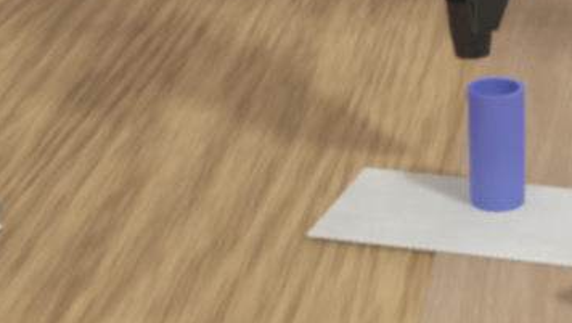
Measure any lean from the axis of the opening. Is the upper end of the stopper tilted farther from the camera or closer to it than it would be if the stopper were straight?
farther
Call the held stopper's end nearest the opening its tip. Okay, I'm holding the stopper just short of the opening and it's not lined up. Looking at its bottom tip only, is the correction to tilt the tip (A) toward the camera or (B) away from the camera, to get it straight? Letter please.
B
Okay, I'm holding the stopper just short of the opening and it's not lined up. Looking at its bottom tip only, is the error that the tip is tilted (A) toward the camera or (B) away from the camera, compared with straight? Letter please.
A
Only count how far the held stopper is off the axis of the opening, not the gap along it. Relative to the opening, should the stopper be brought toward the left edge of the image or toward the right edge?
It should be brought toward the right edge.
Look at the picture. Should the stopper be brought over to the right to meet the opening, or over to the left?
right
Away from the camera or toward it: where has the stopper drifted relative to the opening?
Away from it
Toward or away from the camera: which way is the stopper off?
Away from the camera
